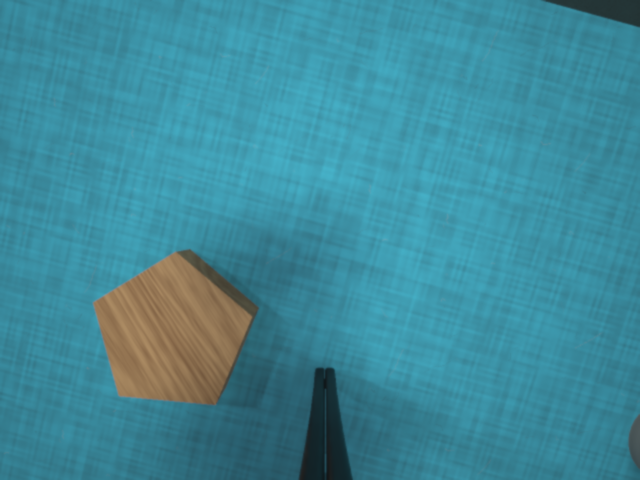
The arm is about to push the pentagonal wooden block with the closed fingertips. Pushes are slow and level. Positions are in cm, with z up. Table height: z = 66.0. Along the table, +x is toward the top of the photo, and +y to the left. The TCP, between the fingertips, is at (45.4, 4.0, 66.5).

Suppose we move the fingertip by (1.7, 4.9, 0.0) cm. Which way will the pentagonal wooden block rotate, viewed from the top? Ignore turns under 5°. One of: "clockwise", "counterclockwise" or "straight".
straight

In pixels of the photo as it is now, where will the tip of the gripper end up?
(222, 338)
